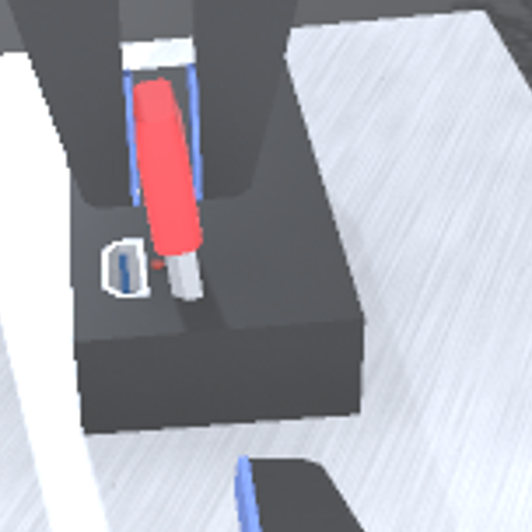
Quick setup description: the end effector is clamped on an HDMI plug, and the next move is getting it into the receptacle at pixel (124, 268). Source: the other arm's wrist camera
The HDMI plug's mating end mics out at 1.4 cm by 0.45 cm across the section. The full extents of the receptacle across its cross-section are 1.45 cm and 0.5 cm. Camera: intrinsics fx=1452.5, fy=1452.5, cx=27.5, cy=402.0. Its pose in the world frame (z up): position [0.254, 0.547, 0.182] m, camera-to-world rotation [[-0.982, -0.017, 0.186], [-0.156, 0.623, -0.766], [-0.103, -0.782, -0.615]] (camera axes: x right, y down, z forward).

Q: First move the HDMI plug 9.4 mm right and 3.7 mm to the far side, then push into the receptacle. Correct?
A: No. That move goes the wrong way. Tilt the HDMI plug's tail end 7° right, pivoting on its bottom. Shift the HDMI plug 9.4 mm left and 3.7 mm to the far side. Then guide it straight in.

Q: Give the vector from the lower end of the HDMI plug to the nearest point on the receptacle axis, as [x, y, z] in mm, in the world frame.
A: [9.8, -2.5, 0.0]

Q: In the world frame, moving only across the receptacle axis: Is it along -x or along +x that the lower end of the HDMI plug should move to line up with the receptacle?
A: +x

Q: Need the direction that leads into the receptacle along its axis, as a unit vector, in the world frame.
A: [0.00, 0.00, -1.00]

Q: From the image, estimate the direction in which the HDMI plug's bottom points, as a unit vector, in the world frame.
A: [-0.11, -0.01, -0.99]

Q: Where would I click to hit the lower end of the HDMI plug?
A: (184, 275)

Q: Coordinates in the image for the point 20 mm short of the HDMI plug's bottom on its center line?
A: (164, 163)

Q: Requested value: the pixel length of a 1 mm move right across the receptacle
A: 6.3

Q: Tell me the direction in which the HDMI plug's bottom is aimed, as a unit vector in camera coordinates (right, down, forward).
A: [0.21, 0.77, 0.60]

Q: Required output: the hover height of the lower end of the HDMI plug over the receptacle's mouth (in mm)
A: 0.3

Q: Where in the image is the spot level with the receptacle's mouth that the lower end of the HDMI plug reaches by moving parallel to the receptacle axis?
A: (185, 277)
